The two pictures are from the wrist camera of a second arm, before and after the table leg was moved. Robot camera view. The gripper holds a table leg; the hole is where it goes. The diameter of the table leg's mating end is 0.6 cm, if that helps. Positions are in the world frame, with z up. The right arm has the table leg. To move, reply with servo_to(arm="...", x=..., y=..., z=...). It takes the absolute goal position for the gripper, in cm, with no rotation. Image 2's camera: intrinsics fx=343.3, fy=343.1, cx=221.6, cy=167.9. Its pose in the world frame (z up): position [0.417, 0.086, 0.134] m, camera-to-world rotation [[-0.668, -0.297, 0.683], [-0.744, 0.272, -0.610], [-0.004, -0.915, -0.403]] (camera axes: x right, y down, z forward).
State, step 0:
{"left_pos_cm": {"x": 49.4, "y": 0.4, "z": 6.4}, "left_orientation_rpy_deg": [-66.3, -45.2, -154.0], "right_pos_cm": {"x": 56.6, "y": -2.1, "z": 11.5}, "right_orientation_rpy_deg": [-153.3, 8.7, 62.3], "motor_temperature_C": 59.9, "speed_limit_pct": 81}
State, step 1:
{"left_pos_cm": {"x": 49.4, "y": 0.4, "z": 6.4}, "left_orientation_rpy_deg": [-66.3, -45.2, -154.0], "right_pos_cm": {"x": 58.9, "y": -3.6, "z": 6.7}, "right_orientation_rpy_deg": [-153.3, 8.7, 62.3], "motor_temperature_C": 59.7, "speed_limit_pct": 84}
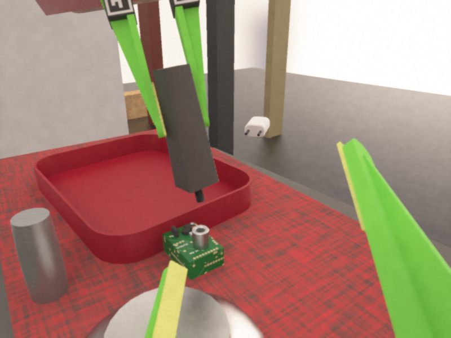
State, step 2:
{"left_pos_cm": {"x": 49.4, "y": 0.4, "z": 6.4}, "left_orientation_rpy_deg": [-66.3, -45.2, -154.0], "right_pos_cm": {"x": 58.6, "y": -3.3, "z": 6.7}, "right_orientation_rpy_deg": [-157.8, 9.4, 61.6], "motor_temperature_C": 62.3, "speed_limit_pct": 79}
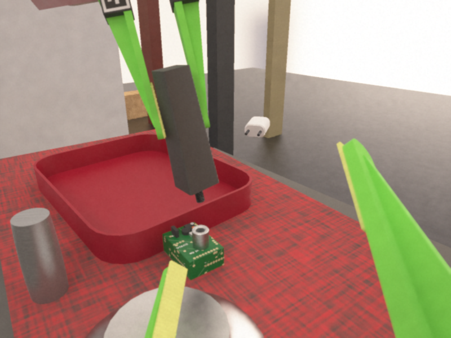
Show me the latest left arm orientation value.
[-66.3, -45.2, -154.0]
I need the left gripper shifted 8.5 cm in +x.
servo_to(arm="left", x=57.9, y=0.4, z=6.4)
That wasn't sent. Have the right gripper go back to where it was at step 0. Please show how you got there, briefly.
Now at {"x": 58.6, "y": -3.3, "z": 6.7}
Move by {"x": -2.0, "y": 1.2, "z": 4.8}
x: 58.6 - 2.0 = 56.6
y: -3.3 + 1.2 = -2.1
z: 6.7 + 4.8 = 11.5
Final answer: servo_to(arm="right", x=56.6, y=-2.1, z=11.5)
